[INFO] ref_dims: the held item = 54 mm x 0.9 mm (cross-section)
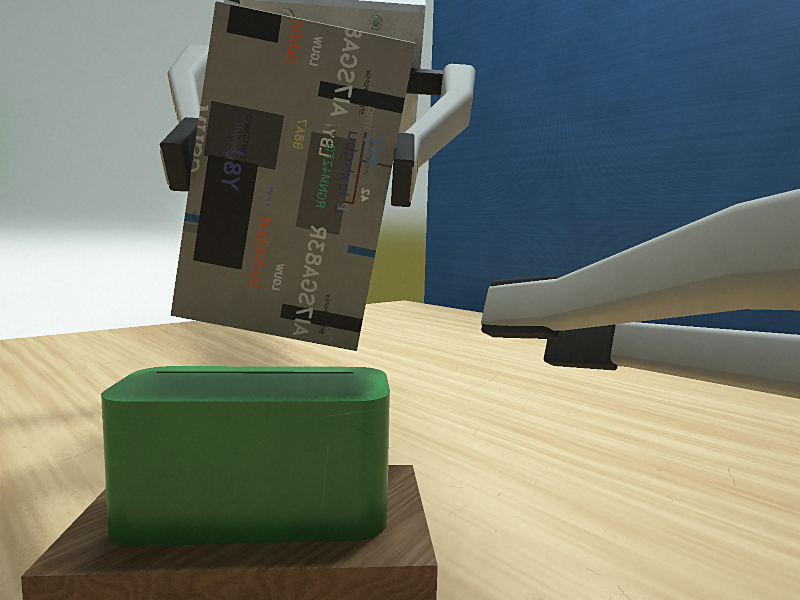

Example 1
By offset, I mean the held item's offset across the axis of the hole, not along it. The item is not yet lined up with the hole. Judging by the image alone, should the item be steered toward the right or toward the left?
Toward the left
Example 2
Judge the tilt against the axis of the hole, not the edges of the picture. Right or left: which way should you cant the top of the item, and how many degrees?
Left, 9 degrees
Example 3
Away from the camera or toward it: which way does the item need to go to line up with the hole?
toward
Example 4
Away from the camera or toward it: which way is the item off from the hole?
away
